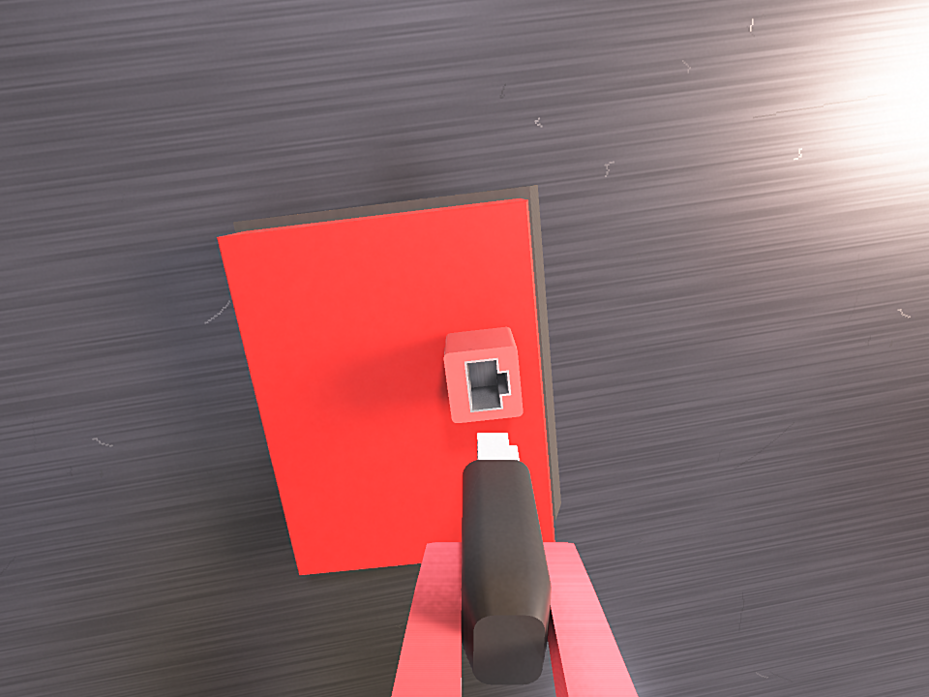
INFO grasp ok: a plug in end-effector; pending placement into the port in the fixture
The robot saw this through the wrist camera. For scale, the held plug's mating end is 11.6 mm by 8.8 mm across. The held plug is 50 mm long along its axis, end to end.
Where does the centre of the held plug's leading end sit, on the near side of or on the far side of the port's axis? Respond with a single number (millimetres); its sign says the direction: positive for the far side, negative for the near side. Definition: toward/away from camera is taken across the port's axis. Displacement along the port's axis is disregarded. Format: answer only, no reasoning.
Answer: +13.2
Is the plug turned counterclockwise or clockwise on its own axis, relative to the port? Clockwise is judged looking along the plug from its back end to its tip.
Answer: clockwise
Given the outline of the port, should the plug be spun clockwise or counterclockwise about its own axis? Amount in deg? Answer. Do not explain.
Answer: 7° counterclockwise
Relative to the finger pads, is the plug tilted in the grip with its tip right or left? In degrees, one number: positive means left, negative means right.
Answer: 0
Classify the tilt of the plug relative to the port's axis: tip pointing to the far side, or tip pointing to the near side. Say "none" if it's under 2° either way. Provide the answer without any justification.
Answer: near side
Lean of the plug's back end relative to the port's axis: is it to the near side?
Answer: no
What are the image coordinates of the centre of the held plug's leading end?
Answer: [491, 454]
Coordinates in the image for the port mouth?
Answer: [484, 385]
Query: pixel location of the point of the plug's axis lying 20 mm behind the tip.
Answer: [496, 512]
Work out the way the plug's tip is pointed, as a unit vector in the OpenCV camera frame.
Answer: [0.00, -0.37, 0.93]
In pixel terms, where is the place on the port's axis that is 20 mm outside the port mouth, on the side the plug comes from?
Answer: [487, 421]
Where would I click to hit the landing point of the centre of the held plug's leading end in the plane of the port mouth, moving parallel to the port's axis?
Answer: [489, 436]
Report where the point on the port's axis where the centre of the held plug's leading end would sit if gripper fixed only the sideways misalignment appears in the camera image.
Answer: [485, 400]
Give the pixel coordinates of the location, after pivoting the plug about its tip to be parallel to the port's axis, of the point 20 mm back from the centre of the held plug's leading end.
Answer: [497, 504]
